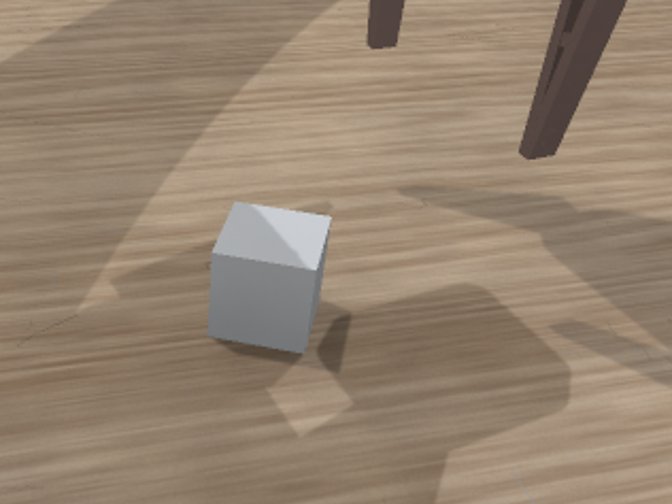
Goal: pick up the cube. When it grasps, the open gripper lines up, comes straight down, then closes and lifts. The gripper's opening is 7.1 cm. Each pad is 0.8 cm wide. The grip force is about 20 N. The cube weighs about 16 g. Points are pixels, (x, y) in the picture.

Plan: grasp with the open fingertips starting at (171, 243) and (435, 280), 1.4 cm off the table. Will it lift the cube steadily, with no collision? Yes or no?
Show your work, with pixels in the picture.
Way in: clear.
The fingers overlap it by 1.2 cm from their tips.
Width at the pads: 2.6 cm
Once gripped, the pads press on it head-on.
Weight: about 16 g
Center of mass: (269, 276), 0.8 cm horizontally from the middle of where it's gripped
The pads can hold that.
Answer: Yes
